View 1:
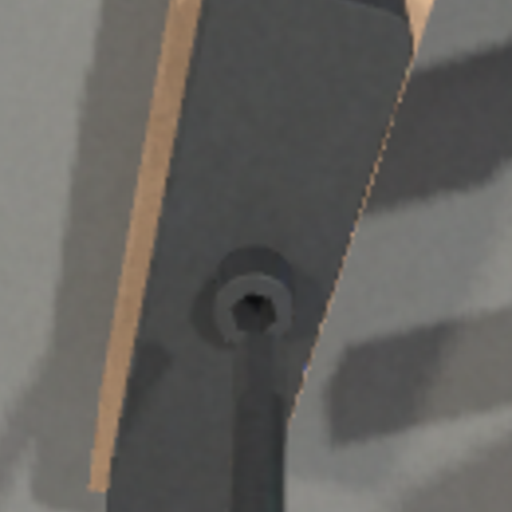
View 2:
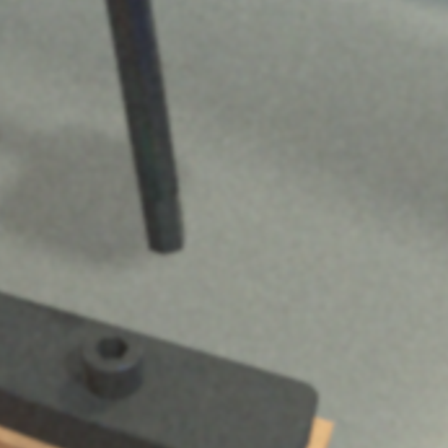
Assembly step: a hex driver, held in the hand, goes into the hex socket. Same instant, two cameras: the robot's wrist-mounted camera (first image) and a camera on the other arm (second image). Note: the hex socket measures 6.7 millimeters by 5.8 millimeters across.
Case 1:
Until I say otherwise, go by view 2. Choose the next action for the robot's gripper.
Tilt the hex driver's rear end 7.4 degrees right and 3.0 degrees closer to the camera, pivoting on its tip. Twist it 14.1 degrees clockwise, as seen from its rear end. Move the hex driver 10 mm left and 3 mm farther from the camera. Then push it straight in.
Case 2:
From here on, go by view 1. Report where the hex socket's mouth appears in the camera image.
(254, 313)
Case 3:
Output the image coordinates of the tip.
(260, 348)
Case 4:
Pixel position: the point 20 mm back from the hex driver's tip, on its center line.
(257, 475)
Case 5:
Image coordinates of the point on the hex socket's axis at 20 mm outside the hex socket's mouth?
(254, 402)
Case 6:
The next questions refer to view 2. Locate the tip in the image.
(167, 246)
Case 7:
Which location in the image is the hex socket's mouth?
(111, 348)
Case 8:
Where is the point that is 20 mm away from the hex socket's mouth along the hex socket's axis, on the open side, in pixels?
(106, 258)
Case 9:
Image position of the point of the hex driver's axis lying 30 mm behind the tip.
(139, 69)
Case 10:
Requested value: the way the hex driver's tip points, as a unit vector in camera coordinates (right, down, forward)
[0.14, 0.76, 0.64]
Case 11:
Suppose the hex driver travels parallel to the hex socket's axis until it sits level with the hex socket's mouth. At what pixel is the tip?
(167, 356)
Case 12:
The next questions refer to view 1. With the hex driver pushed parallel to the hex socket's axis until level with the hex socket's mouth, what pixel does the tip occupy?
(259, 241)
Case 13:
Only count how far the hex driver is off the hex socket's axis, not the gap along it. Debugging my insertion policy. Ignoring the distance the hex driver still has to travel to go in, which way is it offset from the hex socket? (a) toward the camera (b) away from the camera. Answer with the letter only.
a
